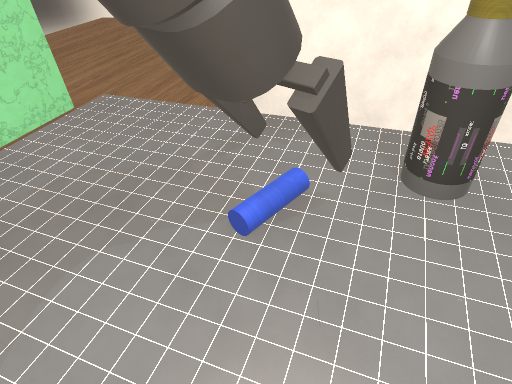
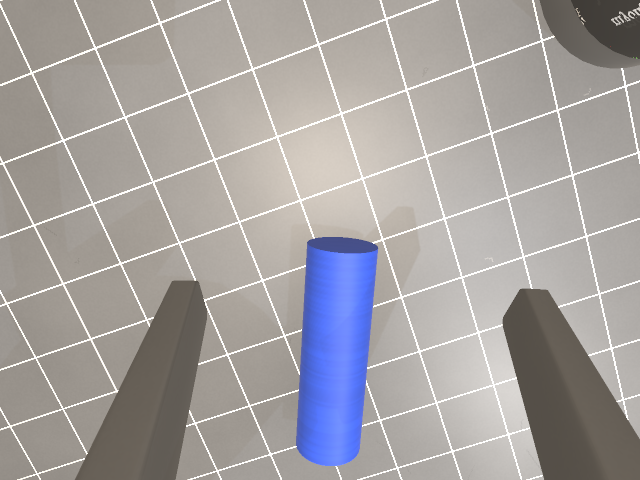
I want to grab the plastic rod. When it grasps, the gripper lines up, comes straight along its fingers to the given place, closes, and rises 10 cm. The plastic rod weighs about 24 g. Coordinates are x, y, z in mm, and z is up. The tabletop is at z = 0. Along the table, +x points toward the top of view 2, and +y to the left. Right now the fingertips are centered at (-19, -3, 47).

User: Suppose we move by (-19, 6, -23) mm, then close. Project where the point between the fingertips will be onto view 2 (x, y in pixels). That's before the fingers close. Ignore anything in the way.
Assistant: (329, 332)

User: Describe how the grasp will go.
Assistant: It slips out of the fingers as they lift.
